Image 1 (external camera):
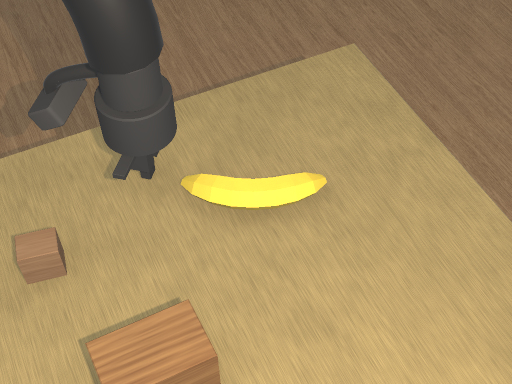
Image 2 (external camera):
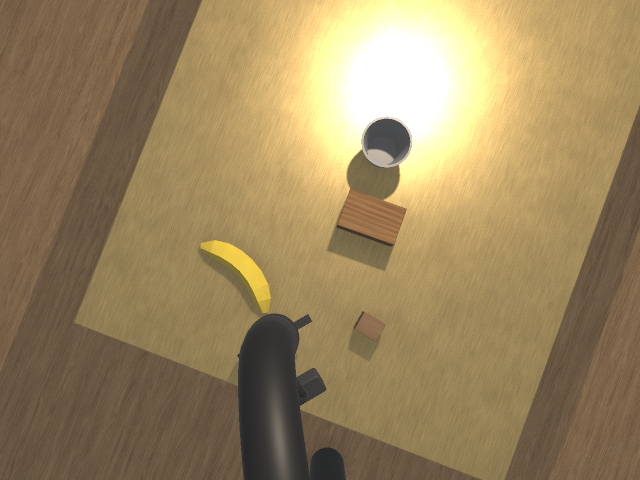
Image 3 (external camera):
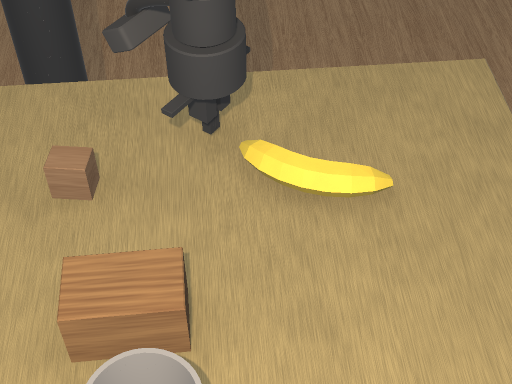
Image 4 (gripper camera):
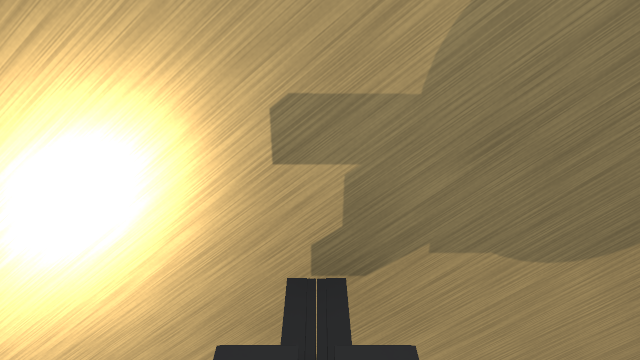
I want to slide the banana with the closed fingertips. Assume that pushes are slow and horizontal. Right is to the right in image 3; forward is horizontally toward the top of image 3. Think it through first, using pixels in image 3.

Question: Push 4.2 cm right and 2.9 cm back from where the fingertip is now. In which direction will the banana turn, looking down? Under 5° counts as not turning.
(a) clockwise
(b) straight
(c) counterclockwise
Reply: Center of mass: (309, 171)
Path: (211, 128) to (255, 149)
Looking along the push, its line passes 0.1 cm left of the center of mass.
That leaves almost no lever to turn it.
Answer: b
